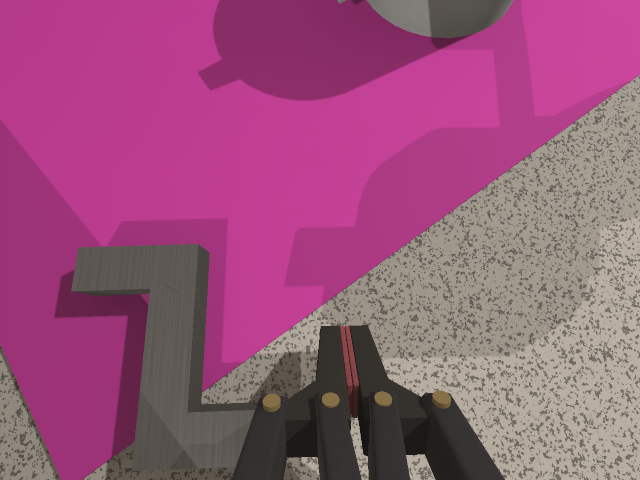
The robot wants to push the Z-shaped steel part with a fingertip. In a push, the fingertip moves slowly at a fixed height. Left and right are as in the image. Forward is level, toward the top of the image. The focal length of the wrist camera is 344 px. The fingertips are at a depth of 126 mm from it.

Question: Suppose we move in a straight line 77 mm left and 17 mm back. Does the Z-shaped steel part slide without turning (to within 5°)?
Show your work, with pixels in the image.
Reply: The push goes from [344, 340] to [126, 390].
In the image, it goes mostly left.
The center of mass is at [175, 347].
The push's line passes below the center of mass.
Pushing left, below the center of mass, turns it clockwise.
Answer: No
